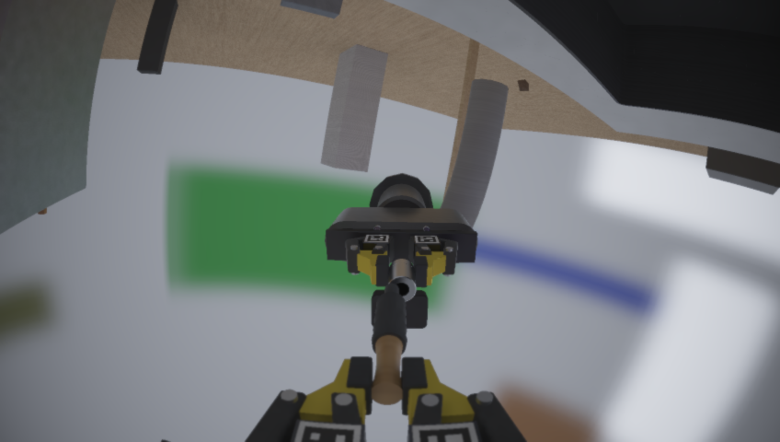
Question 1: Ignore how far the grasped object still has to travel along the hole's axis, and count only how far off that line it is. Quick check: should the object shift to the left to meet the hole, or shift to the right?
It should shift to the right.
